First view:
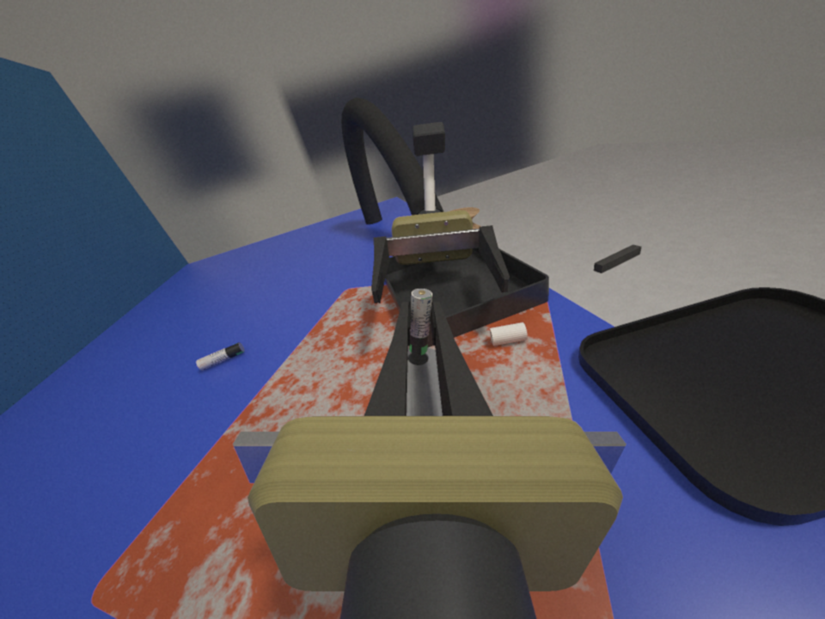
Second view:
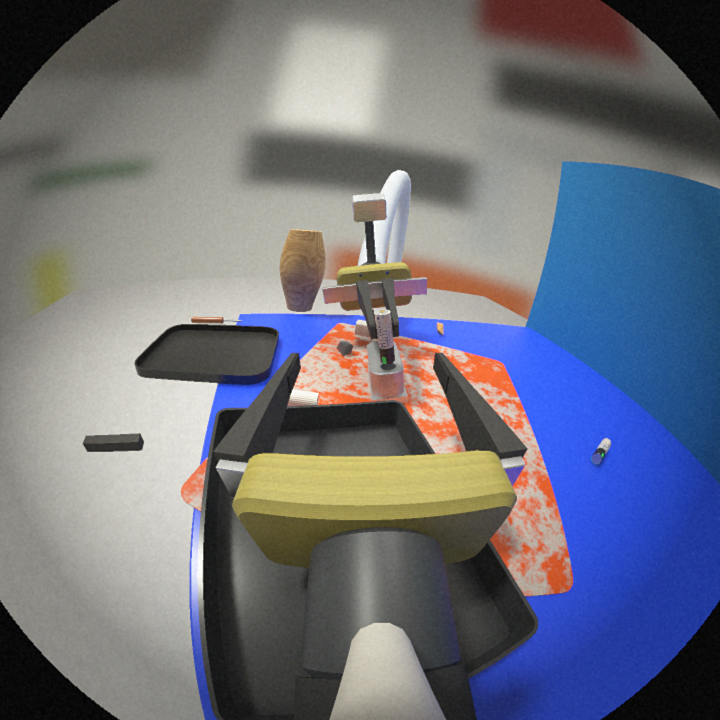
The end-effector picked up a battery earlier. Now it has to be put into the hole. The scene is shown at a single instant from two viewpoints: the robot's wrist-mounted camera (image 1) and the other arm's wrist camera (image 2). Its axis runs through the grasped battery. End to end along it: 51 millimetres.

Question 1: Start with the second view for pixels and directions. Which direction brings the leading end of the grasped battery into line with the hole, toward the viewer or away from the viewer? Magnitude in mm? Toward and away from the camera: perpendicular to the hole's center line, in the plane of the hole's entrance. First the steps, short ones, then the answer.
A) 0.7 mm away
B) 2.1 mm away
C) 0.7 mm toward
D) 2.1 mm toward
The second view: tip at (388, 360), hole at (388, 365)
The first view: tip at (418, 349), hole at (418, 357)
Let g be the gap along the axis, d the offset away from the second view's camera, and s the offset to the right in the second view
s ≈ 0.2 mm
In the second view it looks 4.9 mm out along the axis: 0.86 g + 0.5 d = 4.9
In the first view it looks 6.5 mm out along the axis: 0.74 g - 0.67 d + 0.03 s = 6.5
Solving: g = 6.9 mm, d = -2.1 mm
Final answer: B
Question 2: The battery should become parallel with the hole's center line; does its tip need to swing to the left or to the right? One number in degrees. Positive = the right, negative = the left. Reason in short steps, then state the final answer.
Tip at (388, 360)
50 mm back along its center line: (382, 311)
If it were straight, that would be at (384, 311)
The difference has a component of 2.2 px to the left
At about 1.12 px/mm, that's 2.2 / 1.12 = 2.0 mm
Its tail end leans asin(2.0 / 50) = 2° that way, so its tip points to the right
Final answer: -2
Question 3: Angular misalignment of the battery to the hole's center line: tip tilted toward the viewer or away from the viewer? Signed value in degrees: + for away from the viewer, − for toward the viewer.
0
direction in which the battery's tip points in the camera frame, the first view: [-0.04, 0.84, 0.53]
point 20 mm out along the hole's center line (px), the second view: (386, 347)
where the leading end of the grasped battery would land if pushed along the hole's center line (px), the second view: (388, 366)
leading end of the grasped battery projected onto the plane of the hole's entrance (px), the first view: (418, 356)
